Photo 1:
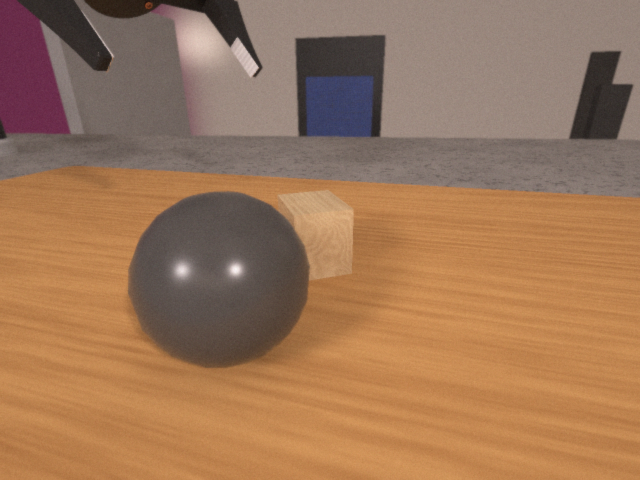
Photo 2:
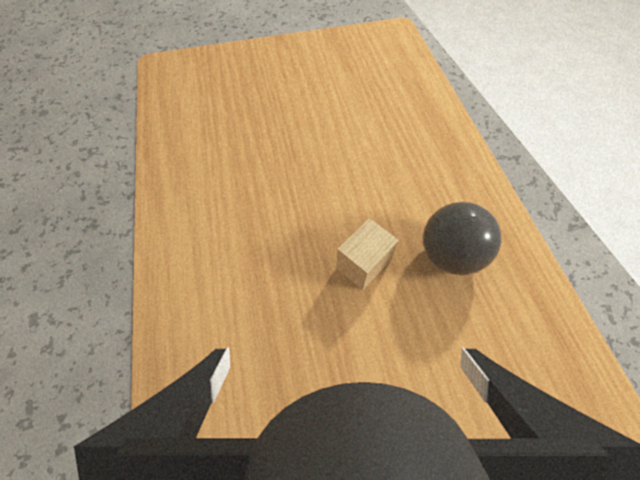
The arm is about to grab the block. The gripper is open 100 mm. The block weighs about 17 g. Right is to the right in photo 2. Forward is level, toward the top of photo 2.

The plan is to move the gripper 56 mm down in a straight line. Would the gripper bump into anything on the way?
No.
